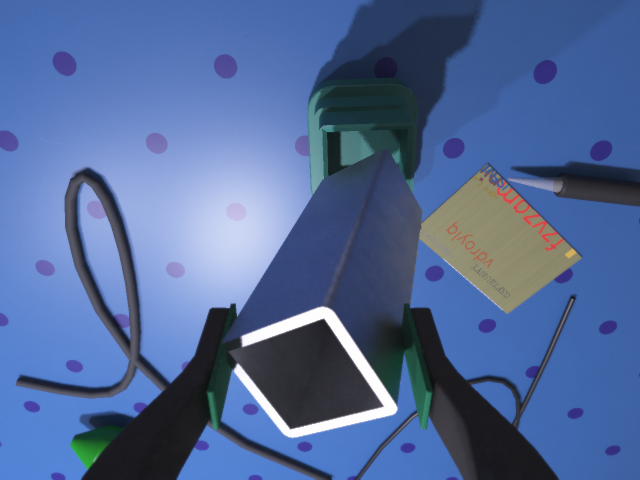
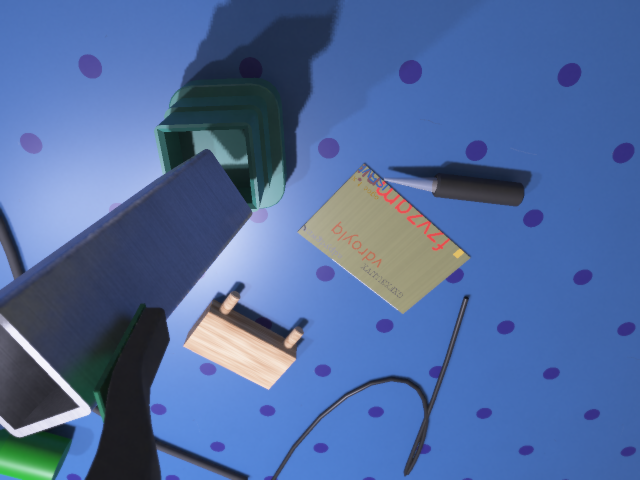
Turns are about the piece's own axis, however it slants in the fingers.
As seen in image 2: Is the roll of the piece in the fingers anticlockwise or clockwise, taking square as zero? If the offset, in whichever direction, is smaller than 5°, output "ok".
Anticlockwise
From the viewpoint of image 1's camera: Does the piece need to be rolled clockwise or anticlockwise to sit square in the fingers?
Clockwise
